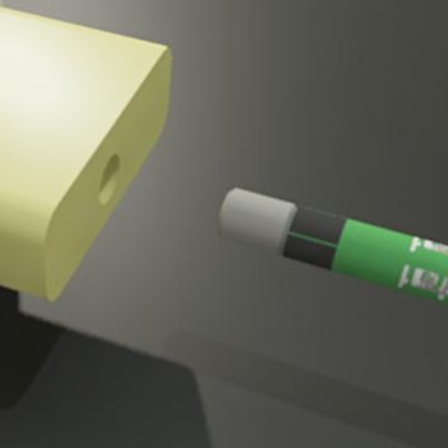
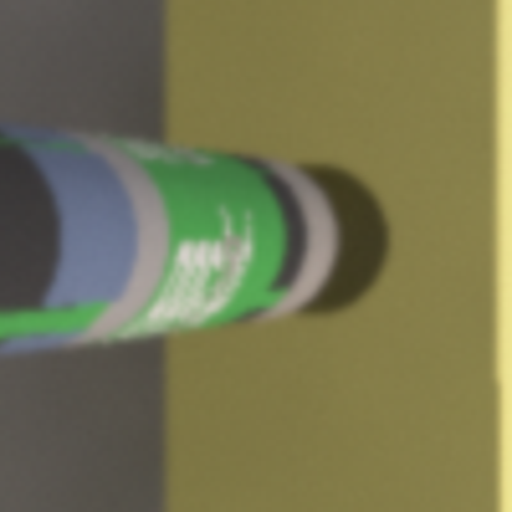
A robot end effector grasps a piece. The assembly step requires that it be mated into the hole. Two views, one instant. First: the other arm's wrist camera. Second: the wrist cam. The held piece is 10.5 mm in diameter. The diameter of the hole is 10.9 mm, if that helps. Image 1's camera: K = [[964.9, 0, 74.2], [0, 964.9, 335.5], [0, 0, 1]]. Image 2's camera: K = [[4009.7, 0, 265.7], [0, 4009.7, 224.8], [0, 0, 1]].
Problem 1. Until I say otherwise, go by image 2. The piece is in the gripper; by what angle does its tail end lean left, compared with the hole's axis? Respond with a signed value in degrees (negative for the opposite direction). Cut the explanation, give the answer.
0

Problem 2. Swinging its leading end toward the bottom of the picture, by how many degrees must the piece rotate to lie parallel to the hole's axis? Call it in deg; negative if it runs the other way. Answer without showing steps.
0

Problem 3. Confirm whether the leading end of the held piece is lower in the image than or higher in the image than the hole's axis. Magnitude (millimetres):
0 mm
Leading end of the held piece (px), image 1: (224, 212)
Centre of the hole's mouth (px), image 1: (109, 179)
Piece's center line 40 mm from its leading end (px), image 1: (424, 269)
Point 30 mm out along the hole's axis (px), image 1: (247, 218)
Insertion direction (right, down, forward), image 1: [-0.91, -0.31, 0.28]
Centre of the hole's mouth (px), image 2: (312, 239)
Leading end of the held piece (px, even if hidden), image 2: (257, 238)
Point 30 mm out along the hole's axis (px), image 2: (247, 240)
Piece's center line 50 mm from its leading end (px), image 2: (112, 238)
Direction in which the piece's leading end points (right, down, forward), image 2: [0.15, 0.00, 0.99]
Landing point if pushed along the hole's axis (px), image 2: (311, 238)
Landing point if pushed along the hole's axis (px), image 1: (109, 179)
